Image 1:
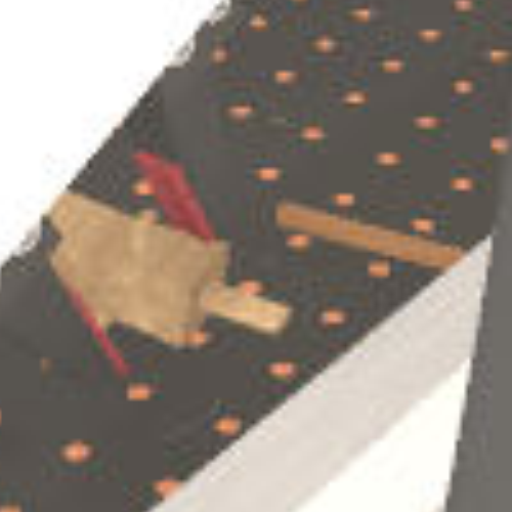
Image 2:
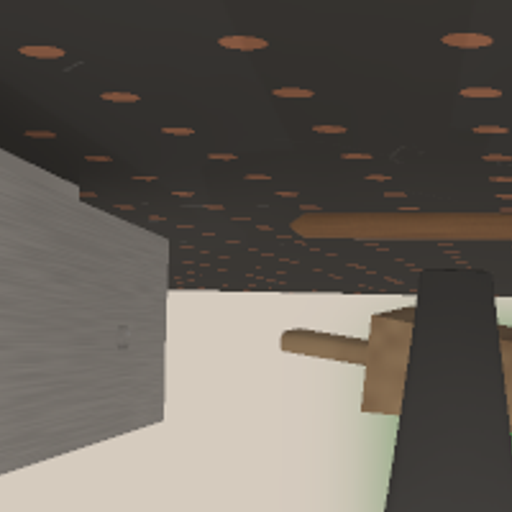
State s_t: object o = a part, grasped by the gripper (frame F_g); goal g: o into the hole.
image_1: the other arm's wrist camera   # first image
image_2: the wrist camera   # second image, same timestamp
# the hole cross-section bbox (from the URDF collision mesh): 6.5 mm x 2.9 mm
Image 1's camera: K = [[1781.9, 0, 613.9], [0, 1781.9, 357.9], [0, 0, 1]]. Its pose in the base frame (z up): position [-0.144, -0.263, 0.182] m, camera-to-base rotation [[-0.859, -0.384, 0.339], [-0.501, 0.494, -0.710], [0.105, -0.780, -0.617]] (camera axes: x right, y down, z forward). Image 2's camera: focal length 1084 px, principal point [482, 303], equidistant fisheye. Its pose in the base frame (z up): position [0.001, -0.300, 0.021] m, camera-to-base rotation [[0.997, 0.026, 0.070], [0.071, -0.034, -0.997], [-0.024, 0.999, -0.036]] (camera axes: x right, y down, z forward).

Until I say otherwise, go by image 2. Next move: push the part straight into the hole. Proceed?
No. Tilt the part's rear end 8 deg up in the image and 17 deg away from the camera, pivoting on its tip. Twist it 7 deg clockwise, as seen from its rear end. Move the part 1.3 mm away from the camera. Then slide it straight in.

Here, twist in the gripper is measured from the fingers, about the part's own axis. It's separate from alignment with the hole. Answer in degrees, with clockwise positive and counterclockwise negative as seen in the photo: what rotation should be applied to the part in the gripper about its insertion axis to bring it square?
+33°

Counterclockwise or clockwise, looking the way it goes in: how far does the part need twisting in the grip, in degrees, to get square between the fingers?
clockwise, 33 degrees

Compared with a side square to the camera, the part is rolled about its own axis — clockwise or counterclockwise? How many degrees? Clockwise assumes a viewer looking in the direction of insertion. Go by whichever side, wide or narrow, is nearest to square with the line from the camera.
counterclockwise, 10 deg
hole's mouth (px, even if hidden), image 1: [403, 369]
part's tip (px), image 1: [283, 321]
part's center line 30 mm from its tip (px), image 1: [91, 255]
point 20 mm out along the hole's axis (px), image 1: [291, 316]
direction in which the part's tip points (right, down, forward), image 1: [0.95, 0.32, -0.03]
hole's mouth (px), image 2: [123, 337]
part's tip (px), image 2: [290, 339]
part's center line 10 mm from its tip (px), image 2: [370, 353]
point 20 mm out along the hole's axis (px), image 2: [287, 342]
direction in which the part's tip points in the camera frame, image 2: [-0.96, -0.15, 0.23]
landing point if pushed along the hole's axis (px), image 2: [120, 334]
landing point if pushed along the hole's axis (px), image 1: [398, 375]

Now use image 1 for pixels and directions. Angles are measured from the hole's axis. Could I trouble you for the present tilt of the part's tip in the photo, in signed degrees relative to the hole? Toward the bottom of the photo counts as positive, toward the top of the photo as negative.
-6°

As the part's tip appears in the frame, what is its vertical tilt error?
Tip tilted up
